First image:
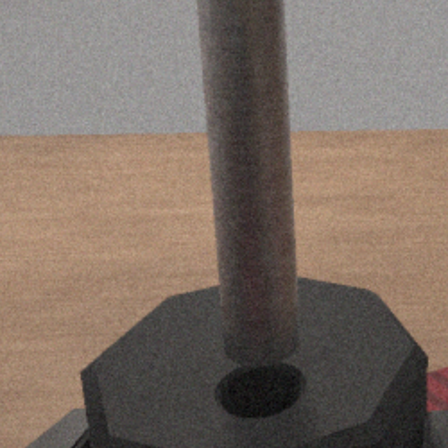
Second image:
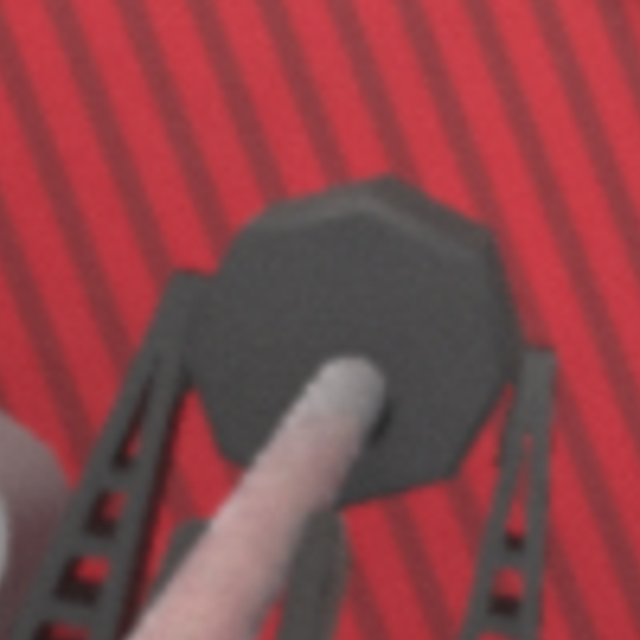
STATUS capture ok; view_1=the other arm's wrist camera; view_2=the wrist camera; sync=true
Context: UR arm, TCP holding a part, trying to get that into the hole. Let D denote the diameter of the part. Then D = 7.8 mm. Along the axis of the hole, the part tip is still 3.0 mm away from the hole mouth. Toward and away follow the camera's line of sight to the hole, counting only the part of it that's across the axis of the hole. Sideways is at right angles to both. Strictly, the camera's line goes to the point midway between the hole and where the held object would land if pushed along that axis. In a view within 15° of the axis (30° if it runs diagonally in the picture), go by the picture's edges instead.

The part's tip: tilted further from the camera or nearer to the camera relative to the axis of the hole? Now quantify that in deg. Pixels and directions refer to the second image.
0°

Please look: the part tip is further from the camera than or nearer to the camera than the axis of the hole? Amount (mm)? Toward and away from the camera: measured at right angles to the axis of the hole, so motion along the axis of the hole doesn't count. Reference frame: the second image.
nearer, 3.0 mm

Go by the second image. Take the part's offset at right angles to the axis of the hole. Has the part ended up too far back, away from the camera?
No

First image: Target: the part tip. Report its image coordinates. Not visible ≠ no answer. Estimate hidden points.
(262, 343)

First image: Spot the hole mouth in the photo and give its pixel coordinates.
(260, 388)

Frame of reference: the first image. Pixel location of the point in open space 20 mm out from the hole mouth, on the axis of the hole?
(249, 213)

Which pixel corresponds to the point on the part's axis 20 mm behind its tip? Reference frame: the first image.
(251, 170)

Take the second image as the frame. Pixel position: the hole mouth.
(352, 413)

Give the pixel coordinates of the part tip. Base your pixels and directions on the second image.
(349, 392)

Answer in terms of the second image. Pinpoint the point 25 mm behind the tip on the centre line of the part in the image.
(304, 464)

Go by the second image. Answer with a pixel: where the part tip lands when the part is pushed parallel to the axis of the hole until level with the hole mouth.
(354, 384)

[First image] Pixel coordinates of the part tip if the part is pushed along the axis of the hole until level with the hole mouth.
(264, 368)
